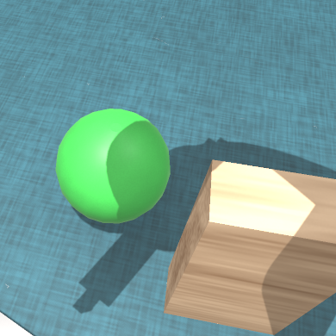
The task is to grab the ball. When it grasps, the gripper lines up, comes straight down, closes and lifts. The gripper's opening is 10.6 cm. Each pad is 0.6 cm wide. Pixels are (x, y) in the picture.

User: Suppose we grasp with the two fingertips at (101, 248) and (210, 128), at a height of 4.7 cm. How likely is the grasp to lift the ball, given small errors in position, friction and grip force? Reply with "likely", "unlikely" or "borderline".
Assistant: unlikely
